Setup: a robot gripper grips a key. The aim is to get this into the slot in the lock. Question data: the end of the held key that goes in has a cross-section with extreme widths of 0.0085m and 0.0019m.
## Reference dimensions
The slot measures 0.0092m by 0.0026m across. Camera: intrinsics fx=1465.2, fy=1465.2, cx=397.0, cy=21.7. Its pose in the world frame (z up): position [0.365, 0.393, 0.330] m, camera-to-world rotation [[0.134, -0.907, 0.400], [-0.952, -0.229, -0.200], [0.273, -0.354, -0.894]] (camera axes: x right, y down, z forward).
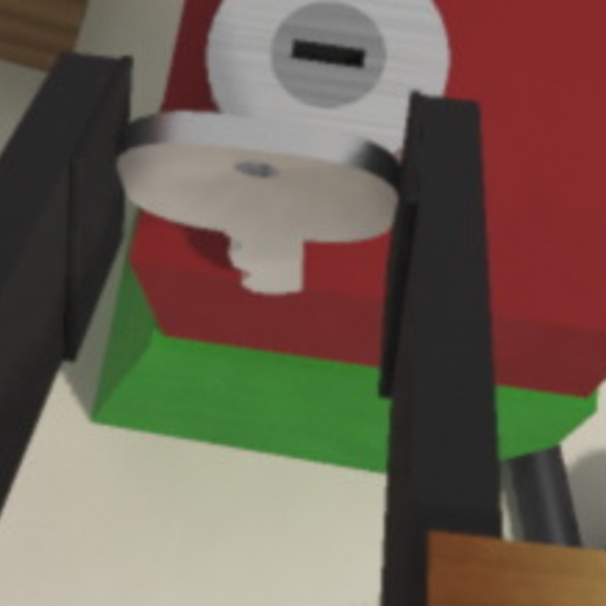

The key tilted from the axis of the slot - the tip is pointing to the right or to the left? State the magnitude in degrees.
left, 1°

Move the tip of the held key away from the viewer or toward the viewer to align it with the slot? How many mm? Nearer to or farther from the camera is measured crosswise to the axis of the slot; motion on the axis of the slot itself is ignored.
away, 28.9 mm

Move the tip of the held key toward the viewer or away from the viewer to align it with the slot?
away

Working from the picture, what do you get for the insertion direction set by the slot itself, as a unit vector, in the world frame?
[0.00, -0.22, -0.97]

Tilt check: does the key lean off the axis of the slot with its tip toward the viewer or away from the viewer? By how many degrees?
toward, 1°

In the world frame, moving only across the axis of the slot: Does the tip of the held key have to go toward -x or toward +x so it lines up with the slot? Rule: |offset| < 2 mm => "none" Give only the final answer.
+x

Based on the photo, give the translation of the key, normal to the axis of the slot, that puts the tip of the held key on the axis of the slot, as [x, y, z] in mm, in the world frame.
[29.9, -2.7, 0.6]

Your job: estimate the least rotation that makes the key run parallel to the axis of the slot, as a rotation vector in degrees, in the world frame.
[-1, -1, 0]

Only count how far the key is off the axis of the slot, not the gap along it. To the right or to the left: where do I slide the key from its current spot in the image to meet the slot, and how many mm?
To the right, 8.2 mm

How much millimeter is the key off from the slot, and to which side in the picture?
8.2 mm to the left

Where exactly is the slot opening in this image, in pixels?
(328, 53)

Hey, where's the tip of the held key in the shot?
(266, 284)

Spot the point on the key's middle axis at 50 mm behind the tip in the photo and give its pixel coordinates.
(258, 137)

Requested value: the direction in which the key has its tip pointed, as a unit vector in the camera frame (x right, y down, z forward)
[-0.07, 0.42, 0.91]

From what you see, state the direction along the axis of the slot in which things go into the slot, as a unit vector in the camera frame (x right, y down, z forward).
[-0.05, 0.40, 0.92]

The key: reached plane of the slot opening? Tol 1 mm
yes

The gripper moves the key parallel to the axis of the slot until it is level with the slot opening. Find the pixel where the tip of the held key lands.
(266, 285)
